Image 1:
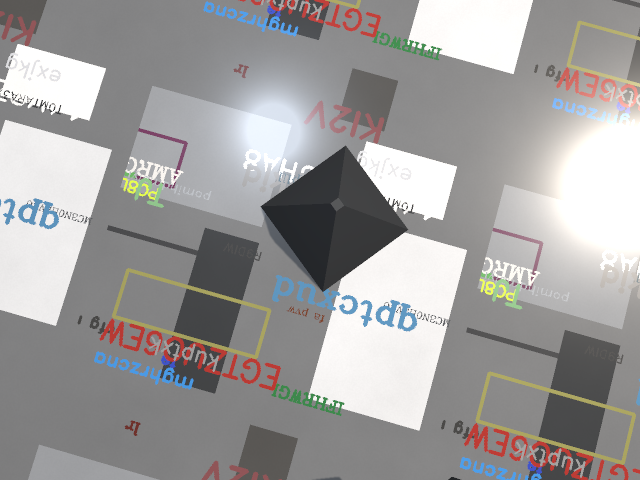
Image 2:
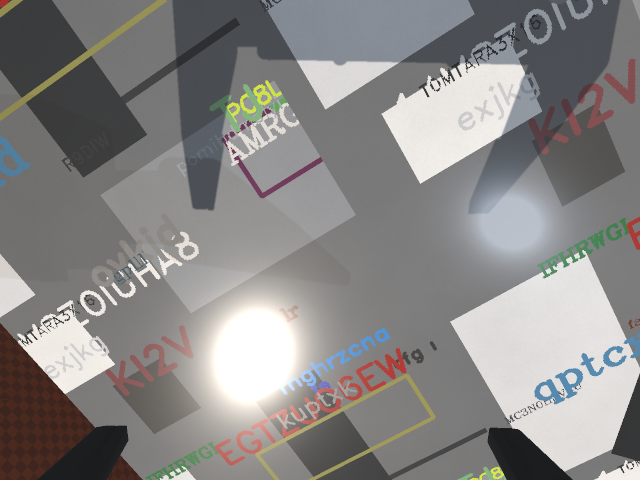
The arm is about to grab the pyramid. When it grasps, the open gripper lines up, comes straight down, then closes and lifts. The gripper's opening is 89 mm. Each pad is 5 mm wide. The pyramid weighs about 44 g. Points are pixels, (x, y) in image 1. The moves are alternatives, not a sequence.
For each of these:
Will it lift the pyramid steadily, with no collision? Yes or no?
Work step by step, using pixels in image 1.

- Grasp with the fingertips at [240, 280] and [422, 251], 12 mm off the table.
Way in: clear.
The fingers overlap it by 8 mm from their tips.
They meet a corner or a slope.
That's too steep for friction to hold.
Answer: No

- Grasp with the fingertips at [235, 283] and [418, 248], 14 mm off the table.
Way in: clear.
The fingers overlap it by 6 mm from their tips.
They meet a corner or a slope.
That's too steep for friction to hold.
Answer: No
